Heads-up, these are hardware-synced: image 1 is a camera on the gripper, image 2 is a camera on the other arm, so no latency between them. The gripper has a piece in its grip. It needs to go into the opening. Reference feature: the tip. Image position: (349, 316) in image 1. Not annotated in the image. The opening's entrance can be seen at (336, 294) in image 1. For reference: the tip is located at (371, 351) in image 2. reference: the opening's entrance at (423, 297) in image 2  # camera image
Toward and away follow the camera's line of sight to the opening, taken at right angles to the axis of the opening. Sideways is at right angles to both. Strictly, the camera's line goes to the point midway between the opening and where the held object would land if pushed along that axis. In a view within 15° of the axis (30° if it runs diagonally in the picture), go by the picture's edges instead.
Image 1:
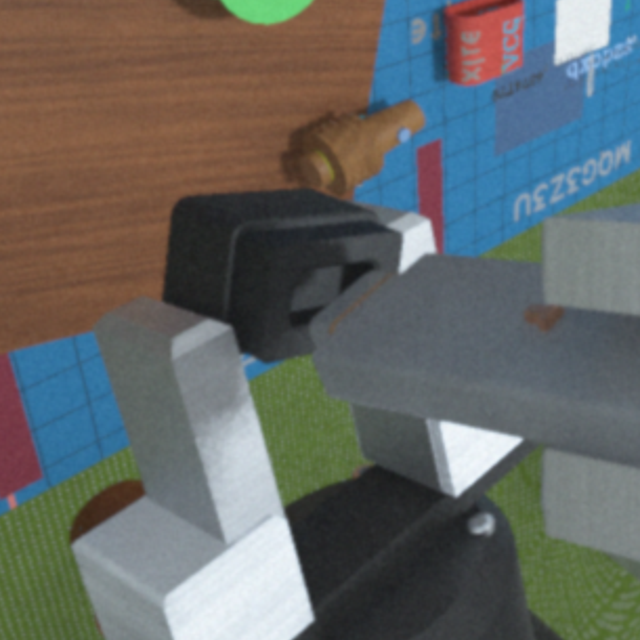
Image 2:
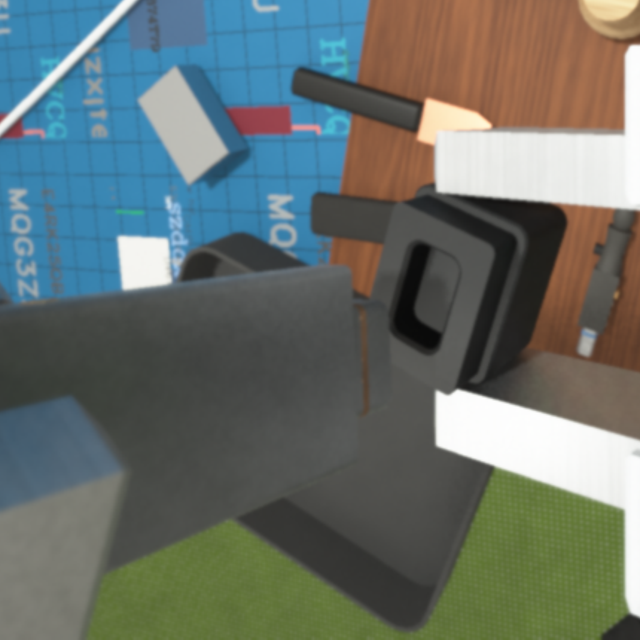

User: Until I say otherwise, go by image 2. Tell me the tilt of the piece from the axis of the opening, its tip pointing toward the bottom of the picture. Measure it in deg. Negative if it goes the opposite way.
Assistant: 11

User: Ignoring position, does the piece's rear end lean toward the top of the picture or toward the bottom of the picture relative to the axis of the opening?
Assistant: up
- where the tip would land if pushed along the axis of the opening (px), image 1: (307, 296)
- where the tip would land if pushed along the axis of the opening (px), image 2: (410, 328)
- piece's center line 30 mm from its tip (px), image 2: (149, 411)

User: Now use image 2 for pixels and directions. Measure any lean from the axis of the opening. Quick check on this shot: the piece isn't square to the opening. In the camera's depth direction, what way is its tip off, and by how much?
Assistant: Toward the camera, 4°

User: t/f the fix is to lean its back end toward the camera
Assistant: true

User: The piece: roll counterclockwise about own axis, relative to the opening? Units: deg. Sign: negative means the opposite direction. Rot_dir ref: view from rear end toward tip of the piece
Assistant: 27
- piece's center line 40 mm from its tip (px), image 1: (589, 352)

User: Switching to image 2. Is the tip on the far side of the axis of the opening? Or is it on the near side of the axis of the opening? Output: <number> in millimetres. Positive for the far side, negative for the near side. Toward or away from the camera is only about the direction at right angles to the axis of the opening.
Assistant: 4.3

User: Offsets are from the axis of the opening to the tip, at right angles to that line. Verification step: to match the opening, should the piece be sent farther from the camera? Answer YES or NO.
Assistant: NO
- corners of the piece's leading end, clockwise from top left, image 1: (306, 324), (371, 268), (388, 308), (325, 366)
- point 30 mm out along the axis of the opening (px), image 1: (482, 361)
